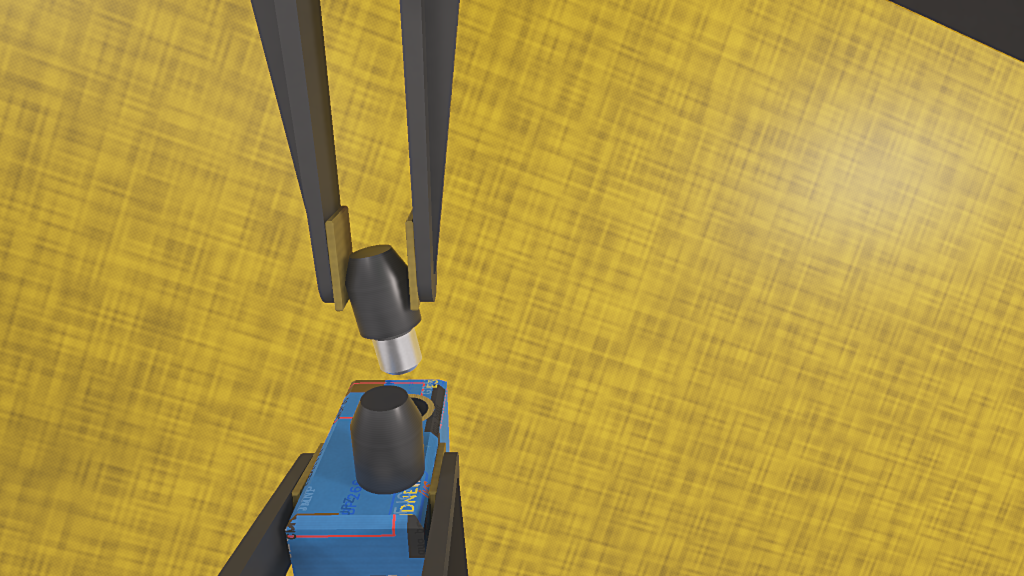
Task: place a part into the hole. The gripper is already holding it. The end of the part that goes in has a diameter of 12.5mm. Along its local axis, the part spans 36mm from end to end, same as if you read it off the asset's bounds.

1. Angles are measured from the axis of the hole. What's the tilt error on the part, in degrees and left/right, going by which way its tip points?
10.1° right
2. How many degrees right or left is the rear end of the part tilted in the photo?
10.1° left.
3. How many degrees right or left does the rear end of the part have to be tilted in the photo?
10.1° right.
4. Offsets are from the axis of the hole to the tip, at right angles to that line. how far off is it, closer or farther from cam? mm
closer, 1.7 mm
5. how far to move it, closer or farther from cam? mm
farther, 1.7 mm
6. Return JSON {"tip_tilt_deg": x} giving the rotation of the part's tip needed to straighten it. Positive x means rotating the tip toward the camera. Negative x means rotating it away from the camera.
{"tip_tilt_deg": -4.0}
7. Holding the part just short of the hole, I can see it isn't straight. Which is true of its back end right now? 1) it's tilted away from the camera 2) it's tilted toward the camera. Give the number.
1
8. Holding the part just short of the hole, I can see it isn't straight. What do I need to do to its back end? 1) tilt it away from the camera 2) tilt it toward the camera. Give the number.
2
